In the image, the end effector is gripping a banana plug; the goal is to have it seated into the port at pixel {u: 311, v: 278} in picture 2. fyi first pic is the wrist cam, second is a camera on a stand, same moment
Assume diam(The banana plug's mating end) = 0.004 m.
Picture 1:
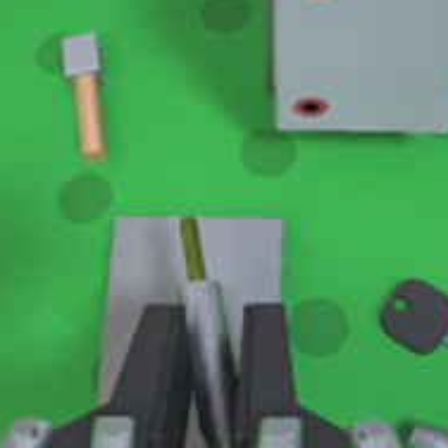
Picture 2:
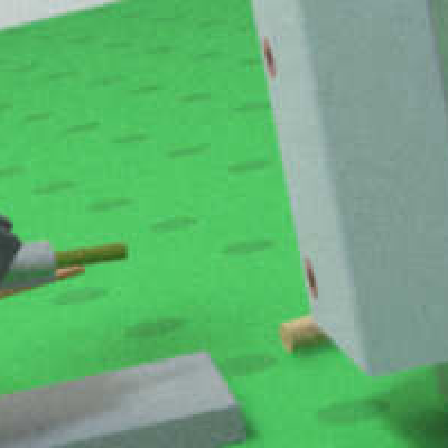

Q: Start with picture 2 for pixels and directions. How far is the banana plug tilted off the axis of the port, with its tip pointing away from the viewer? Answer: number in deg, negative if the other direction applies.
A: 12

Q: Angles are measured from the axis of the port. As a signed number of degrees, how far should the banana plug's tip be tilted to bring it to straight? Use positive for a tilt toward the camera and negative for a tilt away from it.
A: +12°

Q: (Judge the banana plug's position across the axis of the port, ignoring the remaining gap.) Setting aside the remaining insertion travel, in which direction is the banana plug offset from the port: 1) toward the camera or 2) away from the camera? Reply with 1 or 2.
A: 2

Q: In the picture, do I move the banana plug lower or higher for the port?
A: Move it lower in the picture.

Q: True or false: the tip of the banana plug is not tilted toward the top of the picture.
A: True

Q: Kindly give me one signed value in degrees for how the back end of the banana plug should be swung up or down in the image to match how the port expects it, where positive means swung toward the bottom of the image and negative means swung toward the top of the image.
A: +4°
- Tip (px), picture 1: [187, 219]
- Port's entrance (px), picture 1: [310, 107]
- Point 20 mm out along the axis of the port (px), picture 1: [312, 177]
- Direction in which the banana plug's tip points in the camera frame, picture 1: [-0.19, -0.92, 0.34]
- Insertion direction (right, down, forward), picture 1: [0.00, -0.97, 0.24]
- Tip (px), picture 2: [126, 250]
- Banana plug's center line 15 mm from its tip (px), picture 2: [62, 259]
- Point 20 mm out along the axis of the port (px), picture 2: [220, 298]
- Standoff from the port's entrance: 34.9 mm
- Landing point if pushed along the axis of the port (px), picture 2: [276, 217]
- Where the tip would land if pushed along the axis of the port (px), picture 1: [194, 90]
